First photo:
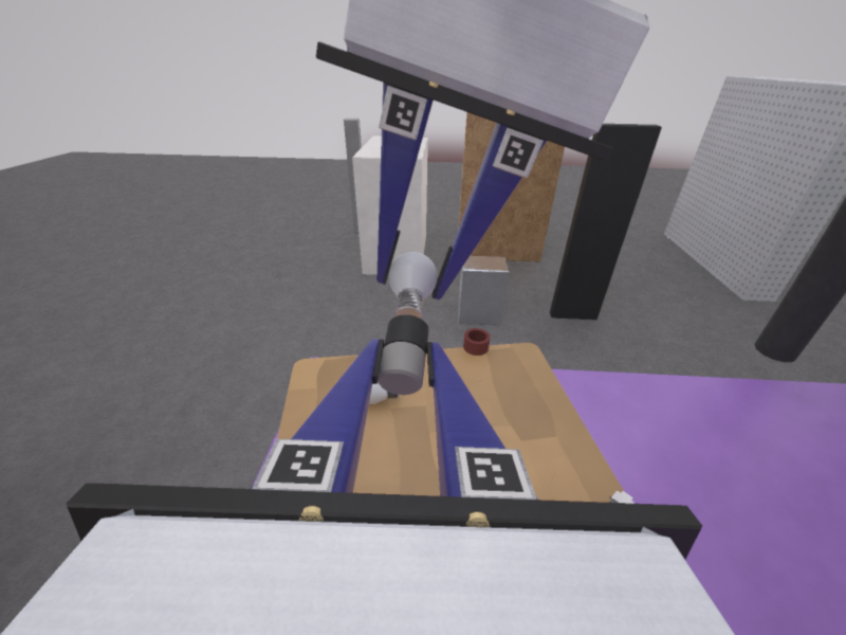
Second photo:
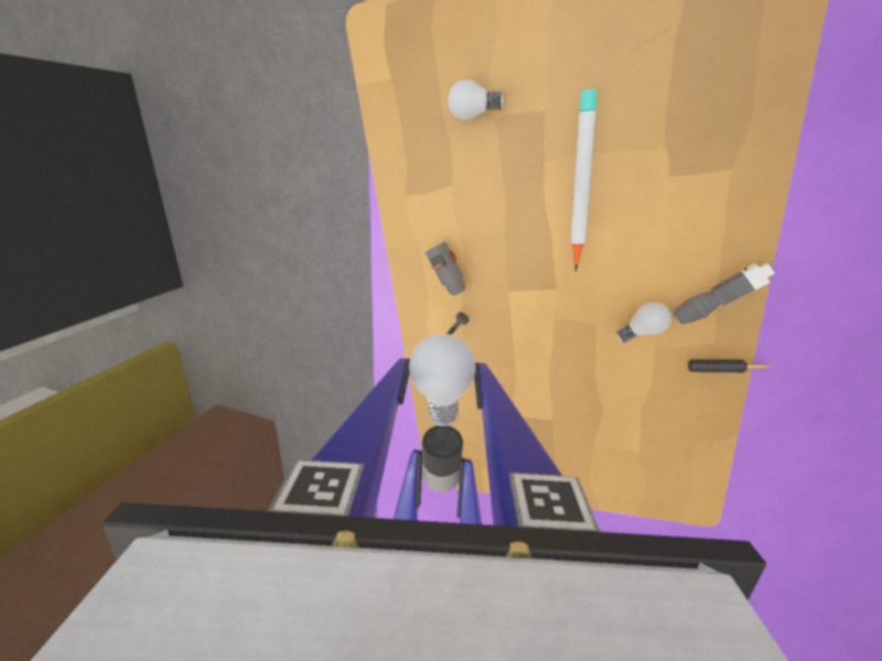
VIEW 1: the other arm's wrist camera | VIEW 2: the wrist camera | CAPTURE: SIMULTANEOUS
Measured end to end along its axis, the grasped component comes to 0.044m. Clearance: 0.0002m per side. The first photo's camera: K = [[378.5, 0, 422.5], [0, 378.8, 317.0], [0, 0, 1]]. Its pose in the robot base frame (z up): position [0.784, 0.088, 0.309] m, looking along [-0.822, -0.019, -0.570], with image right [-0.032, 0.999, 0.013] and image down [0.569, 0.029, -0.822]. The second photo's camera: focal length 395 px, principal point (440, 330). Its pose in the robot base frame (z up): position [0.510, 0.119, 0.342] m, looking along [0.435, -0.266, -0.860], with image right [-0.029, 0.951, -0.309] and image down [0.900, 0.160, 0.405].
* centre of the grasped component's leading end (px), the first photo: (408, 316)
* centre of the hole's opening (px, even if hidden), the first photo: (408, 327)
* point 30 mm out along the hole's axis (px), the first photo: (415, 284)
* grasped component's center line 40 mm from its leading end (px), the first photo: (414, 266)
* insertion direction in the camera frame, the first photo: [-0.10, 0.75, -0.65]
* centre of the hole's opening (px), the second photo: (442, 441)
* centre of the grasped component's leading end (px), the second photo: (443, 414)
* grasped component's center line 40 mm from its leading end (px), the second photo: (441, 349)
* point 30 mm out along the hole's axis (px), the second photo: (443, 400)
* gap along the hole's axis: 12 mm
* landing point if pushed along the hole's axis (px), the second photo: (443, 430)
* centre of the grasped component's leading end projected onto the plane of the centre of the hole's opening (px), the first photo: (405, 335)
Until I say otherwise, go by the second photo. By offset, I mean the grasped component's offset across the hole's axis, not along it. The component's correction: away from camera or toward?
Toward the camera.
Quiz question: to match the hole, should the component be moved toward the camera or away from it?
Toward it
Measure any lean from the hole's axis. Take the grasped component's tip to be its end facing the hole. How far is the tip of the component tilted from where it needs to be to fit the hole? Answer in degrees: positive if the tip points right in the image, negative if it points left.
+2°
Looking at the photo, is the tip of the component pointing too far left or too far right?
It's pointing too far right.
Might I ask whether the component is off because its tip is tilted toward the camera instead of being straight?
Yes
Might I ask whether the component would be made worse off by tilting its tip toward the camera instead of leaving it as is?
Yes
